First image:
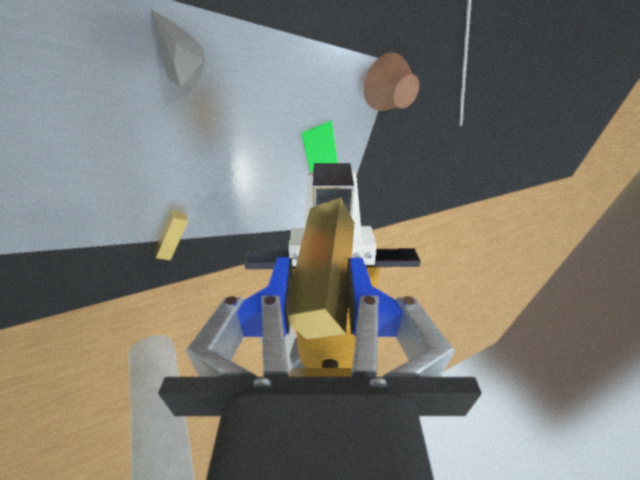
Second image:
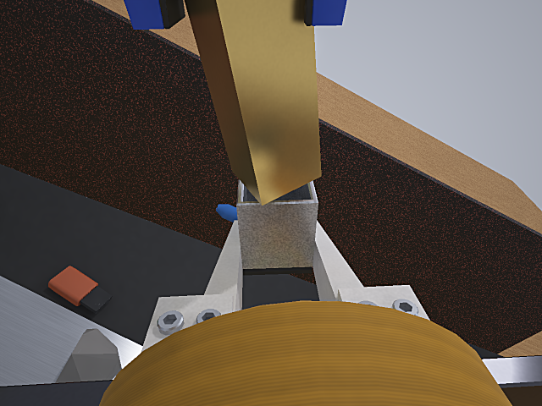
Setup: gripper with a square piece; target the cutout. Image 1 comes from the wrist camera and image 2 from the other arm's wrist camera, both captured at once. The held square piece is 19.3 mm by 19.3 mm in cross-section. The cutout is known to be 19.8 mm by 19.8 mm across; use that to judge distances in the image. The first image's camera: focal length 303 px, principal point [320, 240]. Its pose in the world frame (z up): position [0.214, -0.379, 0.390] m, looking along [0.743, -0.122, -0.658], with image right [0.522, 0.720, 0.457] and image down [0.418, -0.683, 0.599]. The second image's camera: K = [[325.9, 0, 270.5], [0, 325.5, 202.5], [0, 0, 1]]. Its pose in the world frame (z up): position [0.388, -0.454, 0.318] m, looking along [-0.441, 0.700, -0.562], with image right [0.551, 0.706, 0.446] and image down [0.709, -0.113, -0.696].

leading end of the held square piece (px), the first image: [332, 215]
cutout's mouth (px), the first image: [333, 204]
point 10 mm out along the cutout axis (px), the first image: [333, 214]
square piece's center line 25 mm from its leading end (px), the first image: [327, 246]
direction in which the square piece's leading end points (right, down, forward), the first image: [0.13, -0.70, 0.70]
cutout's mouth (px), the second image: [275, 180]
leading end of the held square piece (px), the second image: [275, 173]
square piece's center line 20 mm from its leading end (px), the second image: [264, 111]
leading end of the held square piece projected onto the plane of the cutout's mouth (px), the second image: [275, 188]
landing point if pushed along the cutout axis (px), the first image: [332, 210]
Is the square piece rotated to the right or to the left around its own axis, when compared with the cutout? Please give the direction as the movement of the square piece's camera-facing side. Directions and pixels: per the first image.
left
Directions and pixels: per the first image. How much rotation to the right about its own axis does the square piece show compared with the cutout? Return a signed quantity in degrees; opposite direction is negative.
-27
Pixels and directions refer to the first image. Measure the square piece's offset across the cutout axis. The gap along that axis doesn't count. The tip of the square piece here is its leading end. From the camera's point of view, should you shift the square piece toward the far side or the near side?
The near side
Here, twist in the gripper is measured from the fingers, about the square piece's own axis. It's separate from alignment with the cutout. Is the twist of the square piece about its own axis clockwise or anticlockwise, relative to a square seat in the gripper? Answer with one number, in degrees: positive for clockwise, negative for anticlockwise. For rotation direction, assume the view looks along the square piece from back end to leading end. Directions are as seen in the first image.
-28
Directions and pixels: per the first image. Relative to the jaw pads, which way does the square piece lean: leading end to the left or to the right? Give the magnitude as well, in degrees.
8 degrees right
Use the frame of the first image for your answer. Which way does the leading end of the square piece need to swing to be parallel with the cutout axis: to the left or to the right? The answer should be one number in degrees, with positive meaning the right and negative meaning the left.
-8
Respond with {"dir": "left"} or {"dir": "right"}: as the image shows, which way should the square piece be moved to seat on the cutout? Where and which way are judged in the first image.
{"dir": "right"}
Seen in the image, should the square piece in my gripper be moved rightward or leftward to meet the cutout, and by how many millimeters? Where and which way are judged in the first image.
Rightward, 1 mm
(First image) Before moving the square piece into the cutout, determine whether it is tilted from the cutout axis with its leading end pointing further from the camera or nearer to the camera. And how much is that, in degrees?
5 degrees nearer
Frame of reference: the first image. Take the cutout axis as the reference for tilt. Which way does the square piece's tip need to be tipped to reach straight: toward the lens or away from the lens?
Away from the lens, by 5°.
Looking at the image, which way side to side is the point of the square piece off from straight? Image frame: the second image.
Right
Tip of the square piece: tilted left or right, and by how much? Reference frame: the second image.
Right by 7°
